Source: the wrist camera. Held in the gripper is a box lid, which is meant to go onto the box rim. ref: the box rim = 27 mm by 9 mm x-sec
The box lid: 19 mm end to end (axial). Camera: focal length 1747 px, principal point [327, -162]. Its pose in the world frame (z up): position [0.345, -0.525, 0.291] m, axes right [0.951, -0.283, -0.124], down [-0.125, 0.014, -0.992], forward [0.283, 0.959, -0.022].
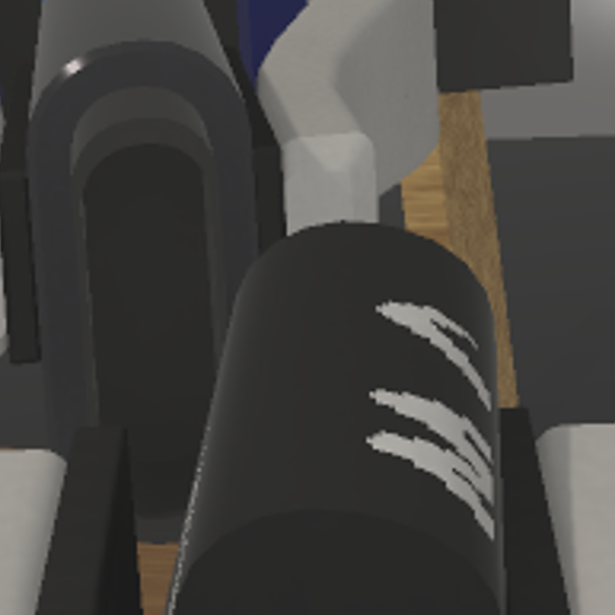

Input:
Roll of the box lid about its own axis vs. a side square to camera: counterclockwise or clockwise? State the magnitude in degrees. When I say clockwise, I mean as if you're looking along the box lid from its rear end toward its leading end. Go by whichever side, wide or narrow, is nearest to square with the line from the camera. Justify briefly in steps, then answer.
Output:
Across its leading end, its midline runs from [199, 453] to [445, 507]
Square to the camera, that would run from [197, 466] to [448, 494]
So it's rolled about 7° clockwise
=> clockwise, 7°

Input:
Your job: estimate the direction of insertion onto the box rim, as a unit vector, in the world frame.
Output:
[0.15, 0.99, 0.07]

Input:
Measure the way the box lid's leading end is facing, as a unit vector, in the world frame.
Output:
[0.37, 0.87, 0.32]

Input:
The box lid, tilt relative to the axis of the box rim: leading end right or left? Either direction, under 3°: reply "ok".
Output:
right

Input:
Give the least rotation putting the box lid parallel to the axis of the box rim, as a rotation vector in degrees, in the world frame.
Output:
[-15, 1, 14]

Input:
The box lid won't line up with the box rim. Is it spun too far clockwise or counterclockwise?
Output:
It's spun 15° too far clockwise.

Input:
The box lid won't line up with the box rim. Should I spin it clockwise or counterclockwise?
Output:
Spin it 15° counterclockwise.

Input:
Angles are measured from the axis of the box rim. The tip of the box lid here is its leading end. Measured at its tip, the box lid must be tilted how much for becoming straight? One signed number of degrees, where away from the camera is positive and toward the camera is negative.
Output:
+14°

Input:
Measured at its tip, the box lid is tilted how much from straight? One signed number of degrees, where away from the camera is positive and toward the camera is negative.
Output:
-14°

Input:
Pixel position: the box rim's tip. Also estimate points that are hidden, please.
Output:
[155, 333]

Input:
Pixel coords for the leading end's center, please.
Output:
[322, 480]

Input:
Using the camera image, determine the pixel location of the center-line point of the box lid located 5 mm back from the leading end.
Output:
[315, 555]

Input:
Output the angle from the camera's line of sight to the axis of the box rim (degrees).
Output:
20°

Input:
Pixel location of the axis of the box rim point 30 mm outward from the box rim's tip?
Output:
[185, 574]

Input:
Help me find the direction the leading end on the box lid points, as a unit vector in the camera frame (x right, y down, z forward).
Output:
[0.07, -0.35, 0.93]

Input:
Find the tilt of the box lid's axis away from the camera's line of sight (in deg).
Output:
41°

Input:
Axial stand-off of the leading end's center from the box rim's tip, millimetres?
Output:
23.4 mm

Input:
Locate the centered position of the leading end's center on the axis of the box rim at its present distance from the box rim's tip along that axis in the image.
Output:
[176, 506]

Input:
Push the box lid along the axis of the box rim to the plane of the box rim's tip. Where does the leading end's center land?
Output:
[270, 314]
